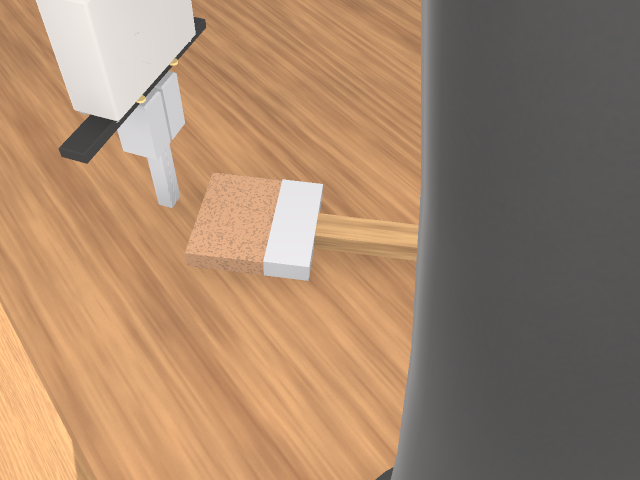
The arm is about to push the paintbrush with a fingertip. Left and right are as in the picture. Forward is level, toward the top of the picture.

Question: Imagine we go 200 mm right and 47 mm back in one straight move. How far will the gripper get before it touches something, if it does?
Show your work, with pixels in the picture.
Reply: Path of the gripper's tip: (169, 201) to (501, 269)
Height above the table: 4 mm to 4 mm
After 18 mm, a finger hits the paintbrush at (205, 194).
Answer: About 18 mm
